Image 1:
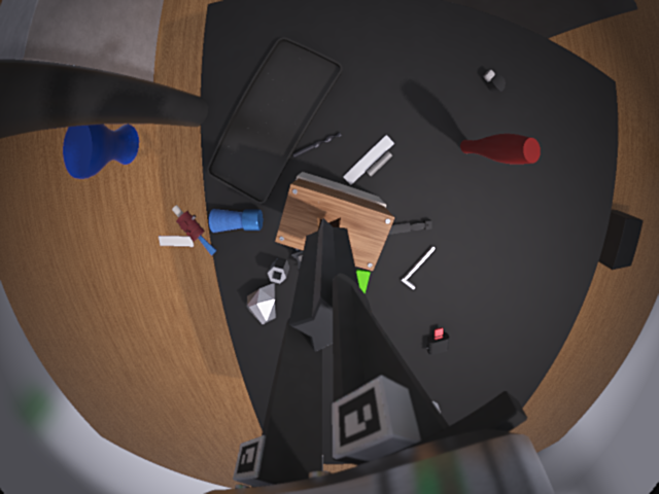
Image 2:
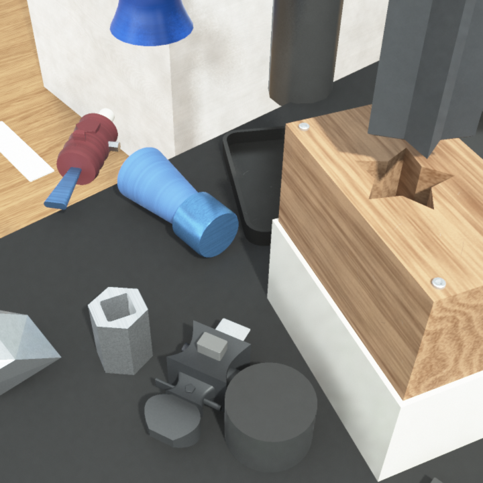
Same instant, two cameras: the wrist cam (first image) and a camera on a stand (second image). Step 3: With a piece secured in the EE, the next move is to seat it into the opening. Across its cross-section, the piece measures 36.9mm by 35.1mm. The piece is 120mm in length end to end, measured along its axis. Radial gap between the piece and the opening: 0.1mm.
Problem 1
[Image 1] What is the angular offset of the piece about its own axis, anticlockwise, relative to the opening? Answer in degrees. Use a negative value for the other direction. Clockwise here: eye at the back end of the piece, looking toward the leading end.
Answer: -24.9

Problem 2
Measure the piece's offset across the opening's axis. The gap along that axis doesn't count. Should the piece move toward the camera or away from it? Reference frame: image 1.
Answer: away

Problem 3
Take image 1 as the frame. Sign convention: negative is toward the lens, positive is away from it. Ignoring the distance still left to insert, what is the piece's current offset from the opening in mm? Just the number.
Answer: -2.8

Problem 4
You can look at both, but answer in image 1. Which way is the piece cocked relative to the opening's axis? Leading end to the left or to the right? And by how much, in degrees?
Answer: 1.2° left

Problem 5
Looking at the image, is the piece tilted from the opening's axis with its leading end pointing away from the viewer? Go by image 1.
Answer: No

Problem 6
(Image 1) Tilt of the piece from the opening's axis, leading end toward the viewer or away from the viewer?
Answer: Toward

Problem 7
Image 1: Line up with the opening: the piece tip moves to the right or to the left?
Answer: Right
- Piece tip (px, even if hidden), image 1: (327, 237)
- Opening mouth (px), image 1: (328, 233)
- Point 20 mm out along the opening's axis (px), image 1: (328, 240)
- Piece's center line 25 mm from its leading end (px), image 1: (328, 248)
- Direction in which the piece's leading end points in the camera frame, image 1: [0.00, -0.36, 0.93]
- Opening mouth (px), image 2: (403, 177)
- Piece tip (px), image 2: (417, 127)
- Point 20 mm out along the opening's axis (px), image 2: (413, 132)
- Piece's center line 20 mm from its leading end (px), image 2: (428, 77)
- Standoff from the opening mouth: 20.9 mm
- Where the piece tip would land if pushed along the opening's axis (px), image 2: (407, 173)
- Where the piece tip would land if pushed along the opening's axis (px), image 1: (328, 230)
